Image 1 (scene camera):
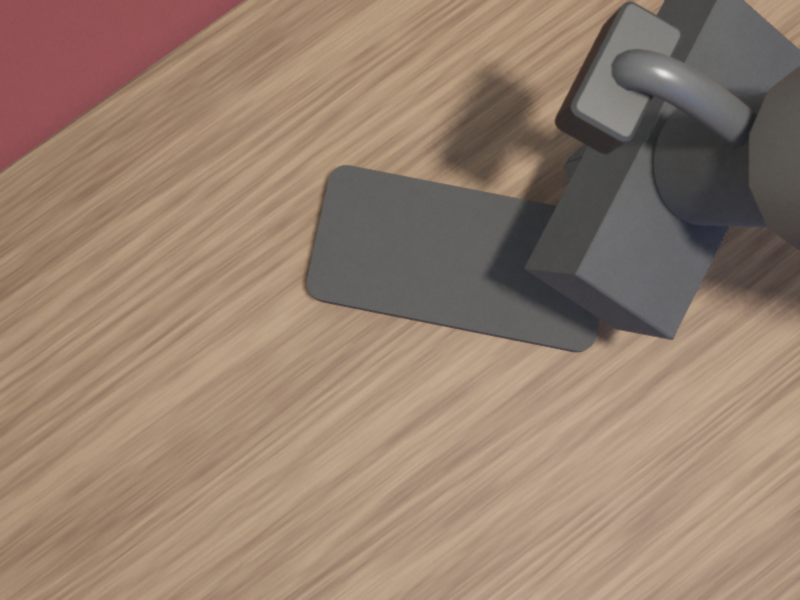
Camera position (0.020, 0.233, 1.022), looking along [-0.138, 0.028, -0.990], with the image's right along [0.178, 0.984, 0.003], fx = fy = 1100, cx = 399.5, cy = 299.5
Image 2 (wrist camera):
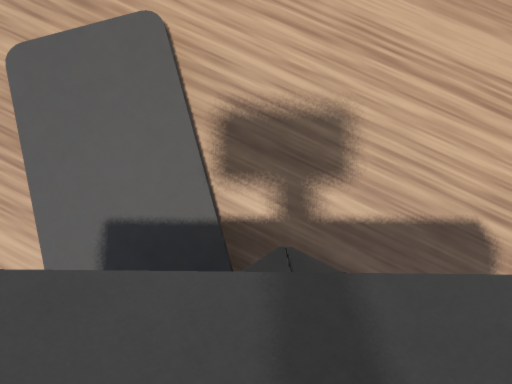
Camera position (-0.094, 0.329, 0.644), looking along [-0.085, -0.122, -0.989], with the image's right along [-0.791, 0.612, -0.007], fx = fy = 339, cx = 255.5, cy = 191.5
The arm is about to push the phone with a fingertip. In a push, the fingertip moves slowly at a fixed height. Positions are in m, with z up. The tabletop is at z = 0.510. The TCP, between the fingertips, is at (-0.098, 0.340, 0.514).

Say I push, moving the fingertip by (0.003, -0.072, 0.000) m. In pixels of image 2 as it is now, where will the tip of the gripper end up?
(167, 117)

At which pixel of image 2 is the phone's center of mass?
(122, 186)

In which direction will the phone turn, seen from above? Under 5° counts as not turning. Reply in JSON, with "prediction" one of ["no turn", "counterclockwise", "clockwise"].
{"prediction": "counterclockwise"}

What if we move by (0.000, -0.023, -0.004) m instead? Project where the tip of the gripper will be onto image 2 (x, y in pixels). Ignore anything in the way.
(248, 211)
